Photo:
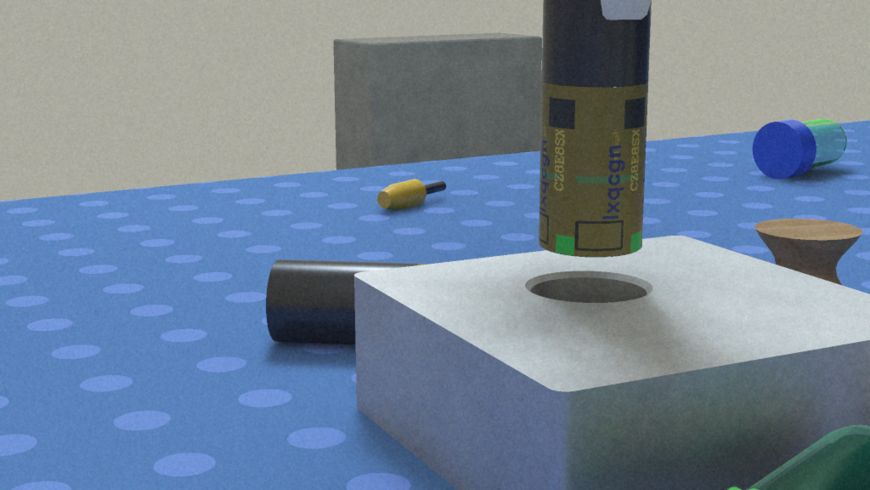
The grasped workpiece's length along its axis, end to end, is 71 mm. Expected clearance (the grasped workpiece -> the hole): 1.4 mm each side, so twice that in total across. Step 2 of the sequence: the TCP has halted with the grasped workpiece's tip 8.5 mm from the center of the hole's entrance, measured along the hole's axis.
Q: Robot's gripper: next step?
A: It's lined up and straight, so guide it straight in.
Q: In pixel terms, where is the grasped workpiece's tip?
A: [590, 245]
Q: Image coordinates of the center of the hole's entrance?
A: [588, 286]
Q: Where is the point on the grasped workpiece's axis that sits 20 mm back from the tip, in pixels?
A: [592, 148]
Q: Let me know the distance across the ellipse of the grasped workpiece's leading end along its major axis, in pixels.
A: 103
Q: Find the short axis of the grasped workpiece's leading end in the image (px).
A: 24
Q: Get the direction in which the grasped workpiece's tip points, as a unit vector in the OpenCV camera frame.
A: [0.00, 0.97, 0.24]
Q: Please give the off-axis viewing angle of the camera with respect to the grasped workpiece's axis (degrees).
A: 76
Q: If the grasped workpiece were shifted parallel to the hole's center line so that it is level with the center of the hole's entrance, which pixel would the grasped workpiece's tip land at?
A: [589, 286]
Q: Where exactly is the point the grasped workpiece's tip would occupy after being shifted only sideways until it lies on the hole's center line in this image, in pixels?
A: [589, 245]
